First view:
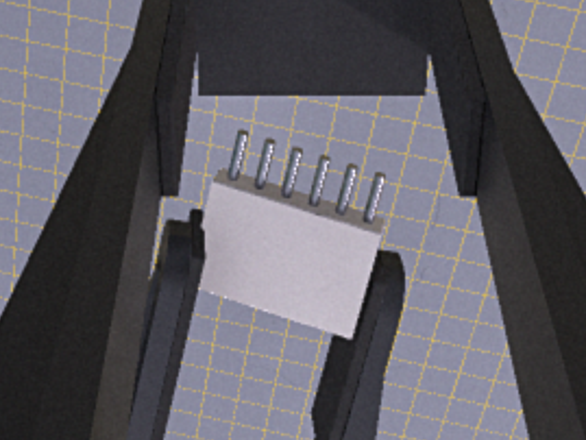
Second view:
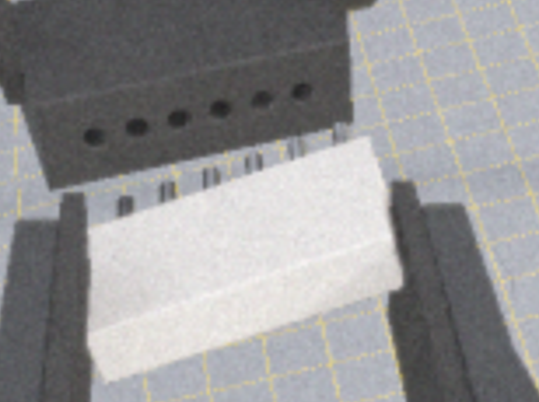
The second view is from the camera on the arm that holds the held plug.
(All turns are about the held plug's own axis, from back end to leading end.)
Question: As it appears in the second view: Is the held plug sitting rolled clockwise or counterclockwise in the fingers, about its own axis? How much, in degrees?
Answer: 18 degrees counterclockwise
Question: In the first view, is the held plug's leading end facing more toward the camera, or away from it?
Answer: toward
